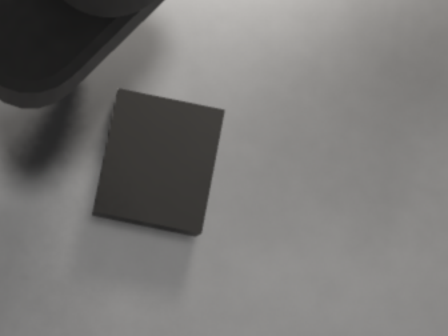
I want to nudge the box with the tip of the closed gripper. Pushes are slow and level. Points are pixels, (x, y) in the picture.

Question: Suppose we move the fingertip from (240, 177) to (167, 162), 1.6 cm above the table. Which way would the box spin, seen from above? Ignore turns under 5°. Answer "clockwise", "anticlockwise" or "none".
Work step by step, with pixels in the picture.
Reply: In the picture, it goes mostly left.
The center of mass is at (157, 163).
The push's line passes through the center of mass.
Pushing left, through the center of mass, slides it with almost no turn.
Answer: none
